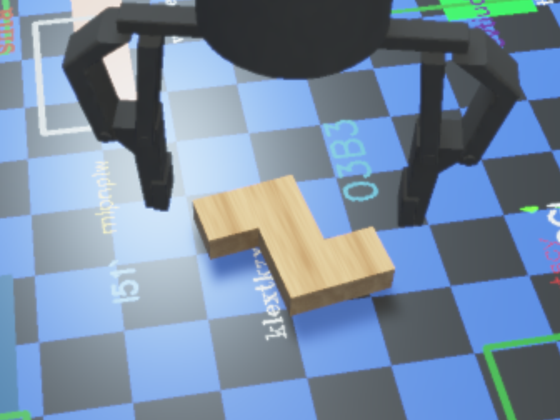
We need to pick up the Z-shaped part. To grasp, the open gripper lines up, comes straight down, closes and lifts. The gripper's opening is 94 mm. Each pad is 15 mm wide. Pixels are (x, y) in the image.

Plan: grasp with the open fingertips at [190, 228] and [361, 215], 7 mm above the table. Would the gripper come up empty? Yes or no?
No
